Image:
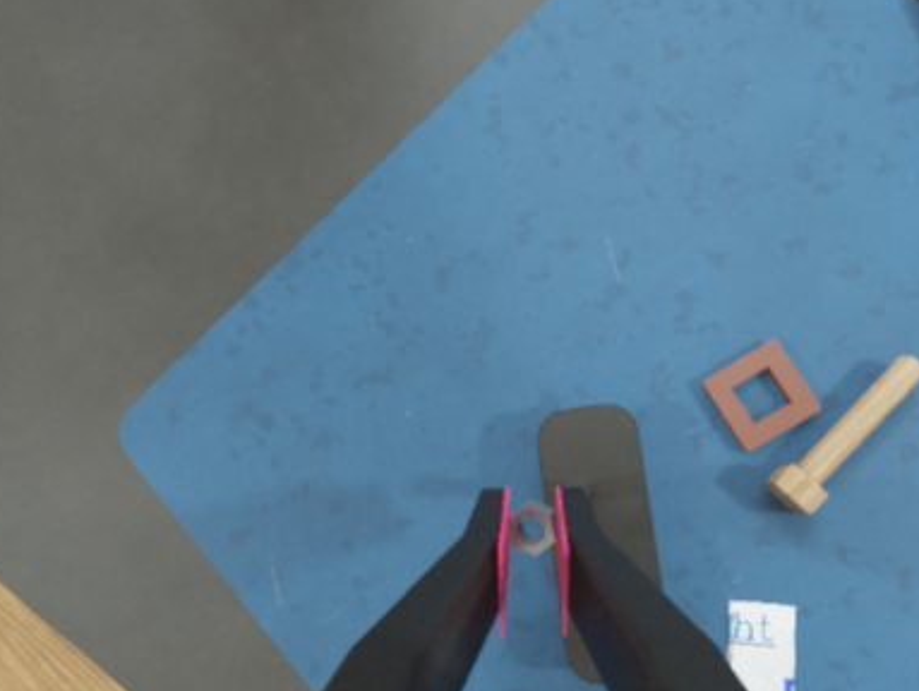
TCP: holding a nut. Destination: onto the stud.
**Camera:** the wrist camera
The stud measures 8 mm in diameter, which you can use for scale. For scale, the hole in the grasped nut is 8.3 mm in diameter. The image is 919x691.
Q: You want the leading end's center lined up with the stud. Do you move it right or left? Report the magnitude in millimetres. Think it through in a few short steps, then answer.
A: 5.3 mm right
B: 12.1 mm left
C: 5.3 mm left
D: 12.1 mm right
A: Leading end at (535, 523), stud at (578, 490)
Gap along the axis ≈ 6.2 mm
Pushed straight on, it lands at (538, 522)
Its miss has a component of 39.7 px left
Scale that way ≈ 3.29 px/mm
Offset = 39.7 / 3.29 = 12.1 mm
Final answer: D

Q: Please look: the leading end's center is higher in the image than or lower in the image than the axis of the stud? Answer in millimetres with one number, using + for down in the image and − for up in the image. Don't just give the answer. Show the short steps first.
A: Leading end at (535, 523), stud at (578, 490)
Gap along the axis ≈ 6.2 mm
Pushed straight on, it lands at (538, 522)
Its miss has a component of 32.3 px down in the image
Scale that way ≈ 3.32 px/mm
Offset = 32.3 / 3.32 = 9.7 mm
Final answer: 9.7

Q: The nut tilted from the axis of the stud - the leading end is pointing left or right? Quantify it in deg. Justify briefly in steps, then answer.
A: Leading end at (535, 523)
10 mm back along its center line: (528, 536)
If it were straight, that would be at (531, 524)
The difference has a component of 3.2 px left
At about 3.58 px/mm, that's 3.2 / 3.58 = 0.9 mm
Its back end leans asin(0.9 / 10) = 5° that way, so its leading end points right
Final answer: right, 5°

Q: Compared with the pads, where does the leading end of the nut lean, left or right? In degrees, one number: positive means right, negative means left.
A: 13

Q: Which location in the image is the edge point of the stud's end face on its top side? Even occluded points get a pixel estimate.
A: (578, 477)

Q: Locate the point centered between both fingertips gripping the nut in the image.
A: (533, 522)

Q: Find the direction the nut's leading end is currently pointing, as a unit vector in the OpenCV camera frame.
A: [0.21, -0.24, 0.95]

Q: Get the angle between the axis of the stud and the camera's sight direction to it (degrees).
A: 4°
